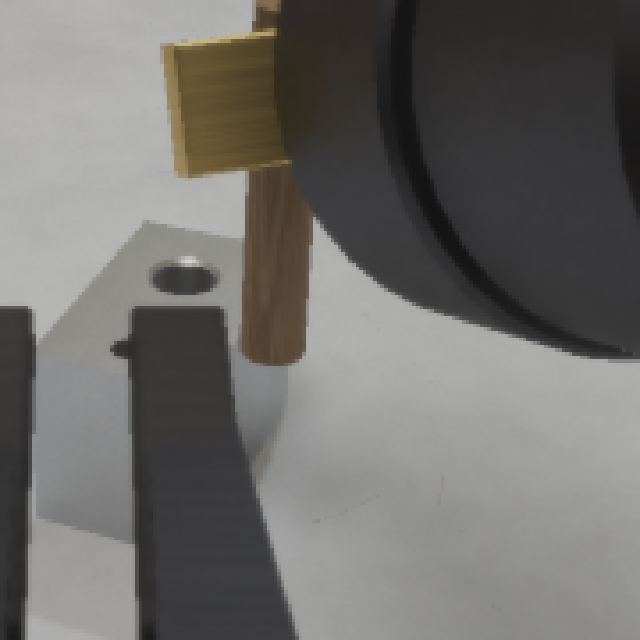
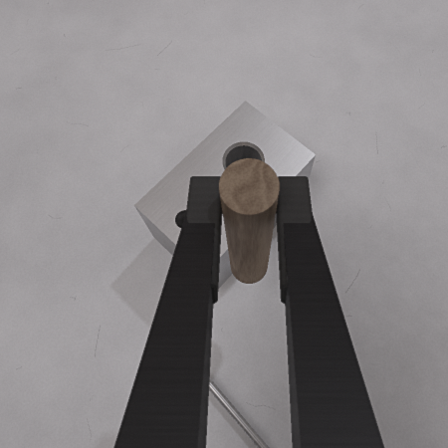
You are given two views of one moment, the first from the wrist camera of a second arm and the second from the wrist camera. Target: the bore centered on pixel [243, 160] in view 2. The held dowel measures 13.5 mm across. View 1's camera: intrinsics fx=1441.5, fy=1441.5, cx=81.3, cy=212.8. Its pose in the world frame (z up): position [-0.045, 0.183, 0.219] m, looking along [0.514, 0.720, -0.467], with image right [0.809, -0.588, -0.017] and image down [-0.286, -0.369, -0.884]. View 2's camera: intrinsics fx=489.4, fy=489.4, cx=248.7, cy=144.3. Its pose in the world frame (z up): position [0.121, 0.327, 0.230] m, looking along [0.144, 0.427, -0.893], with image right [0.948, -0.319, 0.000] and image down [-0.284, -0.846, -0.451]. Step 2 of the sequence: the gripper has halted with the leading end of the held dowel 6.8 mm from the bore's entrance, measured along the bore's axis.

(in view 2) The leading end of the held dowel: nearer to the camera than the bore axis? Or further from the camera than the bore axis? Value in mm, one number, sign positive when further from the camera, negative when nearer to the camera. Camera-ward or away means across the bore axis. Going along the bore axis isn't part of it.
-45

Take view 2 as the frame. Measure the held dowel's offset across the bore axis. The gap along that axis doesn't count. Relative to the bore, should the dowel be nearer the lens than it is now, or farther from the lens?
Farther

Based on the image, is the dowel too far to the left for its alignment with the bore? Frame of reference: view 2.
No

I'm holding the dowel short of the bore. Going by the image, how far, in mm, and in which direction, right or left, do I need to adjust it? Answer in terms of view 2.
2 mm, left
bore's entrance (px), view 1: (184, 276)
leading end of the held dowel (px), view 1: (272, 348)
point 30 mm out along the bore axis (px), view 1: (186, 161)
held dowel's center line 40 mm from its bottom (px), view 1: (281, 176)
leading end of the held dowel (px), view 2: (249, 264)
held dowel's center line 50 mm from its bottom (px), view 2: (249, 222)
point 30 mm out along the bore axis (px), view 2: (242, 125)
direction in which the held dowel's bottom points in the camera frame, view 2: [0.00, 0.45, 0.89]
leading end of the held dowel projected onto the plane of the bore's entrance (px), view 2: (249, 269)
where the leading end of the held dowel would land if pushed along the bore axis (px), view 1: (270, 375)

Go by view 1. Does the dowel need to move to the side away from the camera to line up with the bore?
Yes

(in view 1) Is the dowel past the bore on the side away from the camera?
No
